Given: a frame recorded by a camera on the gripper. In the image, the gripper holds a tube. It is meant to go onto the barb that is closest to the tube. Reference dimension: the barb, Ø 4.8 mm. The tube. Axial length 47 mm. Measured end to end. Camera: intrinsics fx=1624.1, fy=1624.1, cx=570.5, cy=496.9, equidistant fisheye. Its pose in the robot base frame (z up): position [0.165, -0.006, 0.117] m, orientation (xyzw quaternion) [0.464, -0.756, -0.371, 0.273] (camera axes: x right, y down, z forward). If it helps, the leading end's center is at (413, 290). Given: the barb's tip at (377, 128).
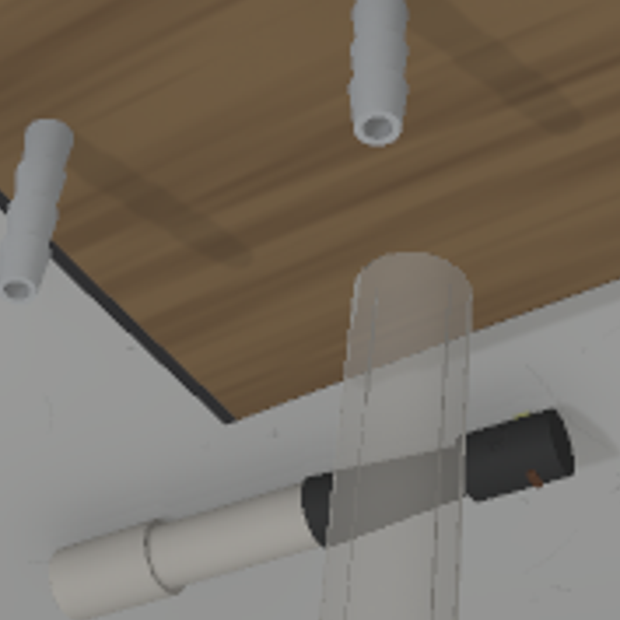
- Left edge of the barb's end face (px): (353, 128)
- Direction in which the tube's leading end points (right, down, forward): [-0.01, -0.80, 0.60]
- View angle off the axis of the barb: 42 degrees
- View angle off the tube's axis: 46 degrees
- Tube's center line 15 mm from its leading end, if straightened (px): (415, 463)
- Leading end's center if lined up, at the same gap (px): (374, 321)
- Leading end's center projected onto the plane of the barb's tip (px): (412, 97)

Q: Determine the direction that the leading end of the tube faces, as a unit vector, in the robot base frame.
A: [-0.05, -0.04, -1.00]

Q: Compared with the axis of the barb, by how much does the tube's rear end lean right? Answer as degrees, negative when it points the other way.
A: -4

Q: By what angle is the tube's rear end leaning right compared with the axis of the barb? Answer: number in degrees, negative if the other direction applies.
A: -4

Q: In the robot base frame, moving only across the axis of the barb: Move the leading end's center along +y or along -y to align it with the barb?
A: +y

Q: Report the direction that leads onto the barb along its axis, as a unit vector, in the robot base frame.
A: [0.00, 0.00, -1.00]

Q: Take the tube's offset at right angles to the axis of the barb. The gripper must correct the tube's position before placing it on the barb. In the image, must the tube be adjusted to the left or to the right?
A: To the left

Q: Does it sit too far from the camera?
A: No.

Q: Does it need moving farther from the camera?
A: Yes.

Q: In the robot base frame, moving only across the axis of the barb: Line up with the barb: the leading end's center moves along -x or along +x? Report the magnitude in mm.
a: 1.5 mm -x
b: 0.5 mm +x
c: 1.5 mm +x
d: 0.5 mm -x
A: a

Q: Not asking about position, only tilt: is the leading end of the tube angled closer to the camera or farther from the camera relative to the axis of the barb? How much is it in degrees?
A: 1 degree farther
